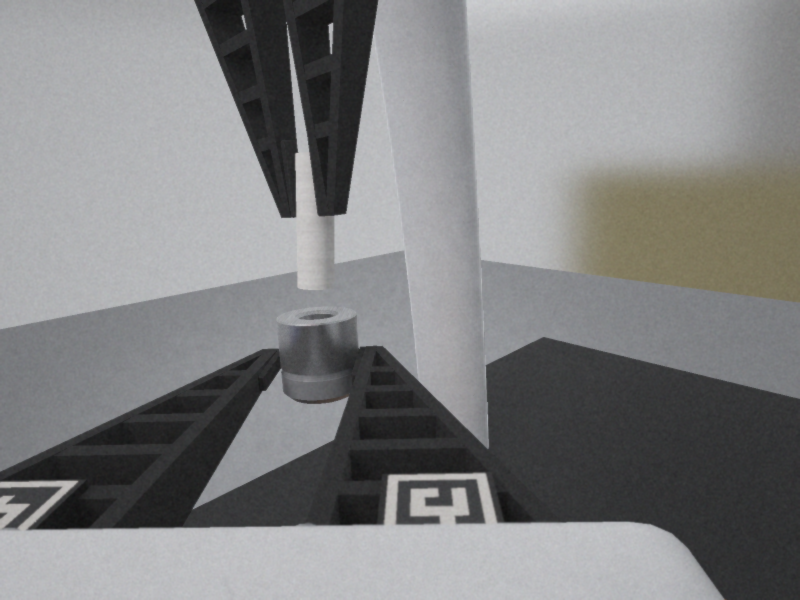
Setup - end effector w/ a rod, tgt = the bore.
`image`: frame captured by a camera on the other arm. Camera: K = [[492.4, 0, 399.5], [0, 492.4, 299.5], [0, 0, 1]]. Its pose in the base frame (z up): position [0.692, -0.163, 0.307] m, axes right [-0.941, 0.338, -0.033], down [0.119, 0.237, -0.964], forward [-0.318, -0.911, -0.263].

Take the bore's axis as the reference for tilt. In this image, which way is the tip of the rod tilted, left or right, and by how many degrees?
Left, 4 degrees
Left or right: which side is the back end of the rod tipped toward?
Right
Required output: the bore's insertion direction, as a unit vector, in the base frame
[0.02, 0.07, -1.00]
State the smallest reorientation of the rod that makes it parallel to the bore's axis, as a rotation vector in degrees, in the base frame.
[-1, 4, 0]
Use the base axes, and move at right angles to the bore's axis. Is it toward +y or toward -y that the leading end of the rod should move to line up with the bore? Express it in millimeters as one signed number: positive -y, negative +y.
+1.9
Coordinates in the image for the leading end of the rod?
[316, 287]
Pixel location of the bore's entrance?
[316, 314]
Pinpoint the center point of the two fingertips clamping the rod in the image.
[312, 216]
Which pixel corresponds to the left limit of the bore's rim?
[298, 316]
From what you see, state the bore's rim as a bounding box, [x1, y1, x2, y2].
[298, 310, 335, 319]
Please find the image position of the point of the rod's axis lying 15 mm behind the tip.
[315, 235]
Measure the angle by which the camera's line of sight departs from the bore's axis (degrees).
78
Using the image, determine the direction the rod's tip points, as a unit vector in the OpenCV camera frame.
[-0.02, 0.99, 0.16]
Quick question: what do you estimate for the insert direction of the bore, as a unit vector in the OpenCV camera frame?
[0.04, 0.98, 0.20]
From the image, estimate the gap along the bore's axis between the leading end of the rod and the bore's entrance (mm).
8.5
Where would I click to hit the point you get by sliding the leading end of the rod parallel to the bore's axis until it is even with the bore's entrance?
[318, 315]
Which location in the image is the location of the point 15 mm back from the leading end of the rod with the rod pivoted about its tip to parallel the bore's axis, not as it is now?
[312, 235]
